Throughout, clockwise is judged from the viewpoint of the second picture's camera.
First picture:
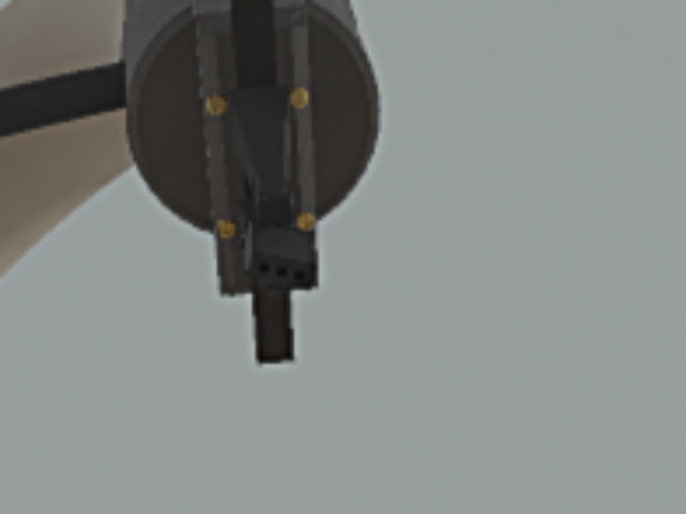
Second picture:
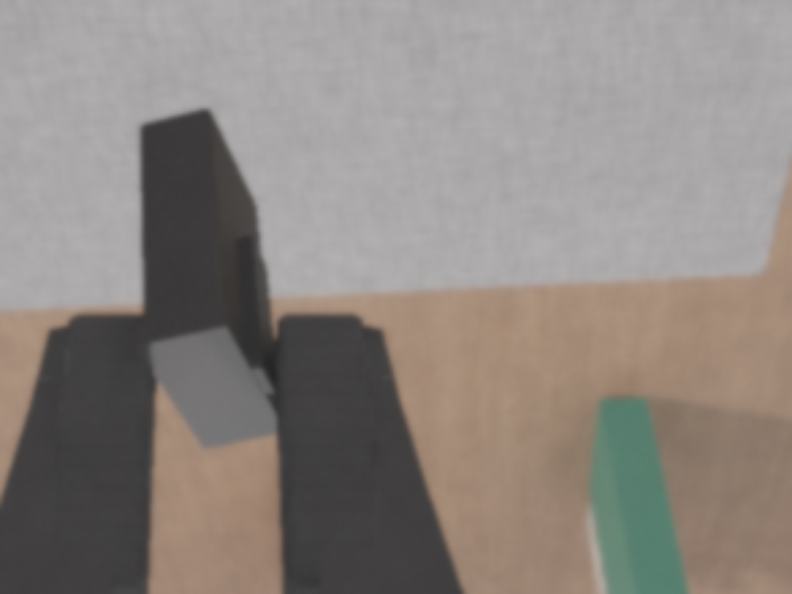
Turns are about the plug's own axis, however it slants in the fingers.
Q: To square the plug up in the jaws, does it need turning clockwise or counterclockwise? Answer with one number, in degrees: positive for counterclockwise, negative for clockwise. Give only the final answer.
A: -17
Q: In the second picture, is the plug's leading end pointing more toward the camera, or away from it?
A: Away
